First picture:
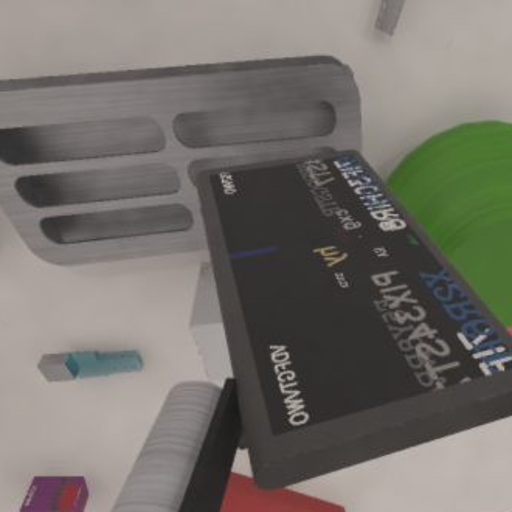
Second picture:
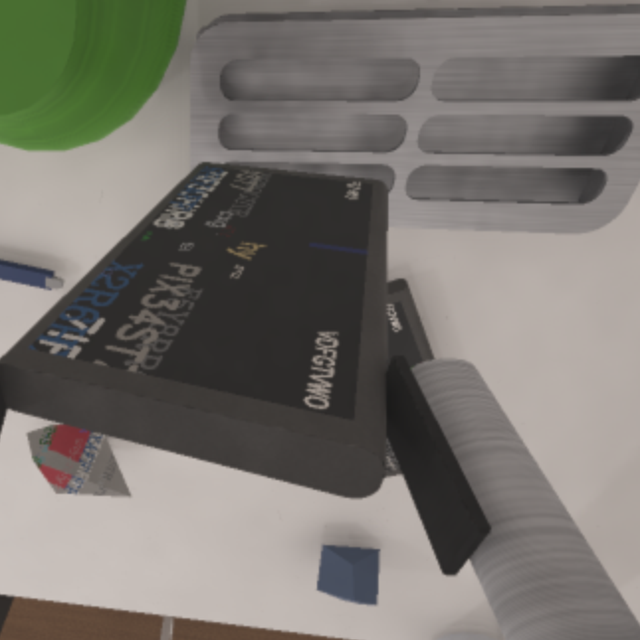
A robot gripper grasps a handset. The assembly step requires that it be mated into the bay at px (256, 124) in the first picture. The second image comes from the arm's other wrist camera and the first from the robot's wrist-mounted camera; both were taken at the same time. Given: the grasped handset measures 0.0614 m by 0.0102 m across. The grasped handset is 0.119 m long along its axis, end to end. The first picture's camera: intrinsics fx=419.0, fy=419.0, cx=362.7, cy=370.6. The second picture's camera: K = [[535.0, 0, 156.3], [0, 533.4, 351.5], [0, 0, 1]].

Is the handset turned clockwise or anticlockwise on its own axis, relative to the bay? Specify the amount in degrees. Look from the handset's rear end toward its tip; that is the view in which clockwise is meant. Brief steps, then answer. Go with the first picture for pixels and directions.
Across its tip, its midline runs from (197, 185) to (361, 161)
Matched to the bay, that would run from (197, 188) to (361, 159)
So it's rolled about 2° clockwise
Answer: Clockwise, 2°

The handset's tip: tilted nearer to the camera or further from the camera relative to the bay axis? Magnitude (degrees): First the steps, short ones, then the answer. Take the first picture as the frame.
Tip at (282, 173)
50 mm back along its center line: (318, 244)
If it were straight, that would be at (288, 239)
The difference has a component of 5.9 px further from the camera
At about 3.19 px/mm, that's 5.9 / 3.19 = 1.8 mm
Its rear end leans asin(1.8 / 50) = 2° that way, so its tip points nearer to the camera
Answer: Nearer, 2°

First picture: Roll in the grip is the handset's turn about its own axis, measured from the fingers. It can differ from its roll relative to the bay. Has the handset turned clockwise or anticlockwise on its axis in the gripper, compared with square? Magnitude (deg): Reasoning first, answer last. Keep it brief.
Across its tip, its midline runs from (197, 185) to (361, 161)
Square in the fingers, that would run from (197, 187) to (361, 160)
So it's rolled about 1° clockwise
Answer: Clockwise, 1°

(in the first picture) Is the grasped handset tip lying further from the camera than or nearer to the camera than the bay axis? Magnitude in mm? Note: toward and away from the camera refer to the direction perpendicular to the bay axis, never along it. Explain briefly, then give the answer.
The first picture: tip at (282, 173), bay at (256, 124)
The second picture: tip at (285, 186), bay at (303, 180)
Let g be the gap along the axis, d the offset away from the first picture's camera, and s the offset to the right in the first picture
s ≈ 9.2 mm
In the first picture it looks 14.0 mm out along the axis: 0.26 g + 0.96 d - 0.09 s = 14.0
In the second picture it looks 0.8 mm out along the axis: 0.36 g - 0.86 d - 0.36 s = 0.8
Solving: g = 29.3 mm, d = 7.5 mm
Answer: Further, 7.5 mm
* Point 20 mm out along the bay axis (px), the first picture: (256, 140)
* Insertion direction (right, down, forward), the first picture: [-0.16, -0.70, 0.69]
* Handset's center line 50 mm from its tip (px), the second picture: (255, 246)
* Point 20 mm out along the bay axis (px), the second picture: (305, 201)
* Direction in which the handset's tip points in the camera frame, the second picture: [0.34, -0.54, 0.77]
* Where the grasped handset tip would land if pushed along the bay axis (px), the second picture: (284, 155)
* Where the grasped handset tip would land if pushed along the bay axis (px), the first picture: (280, 146)

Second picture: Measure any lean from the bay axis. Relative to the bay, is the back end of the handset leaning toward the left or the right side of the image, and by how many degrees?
Toward the left side, 9 degrees

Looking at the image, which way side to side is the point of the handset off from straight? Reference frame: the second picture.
Right
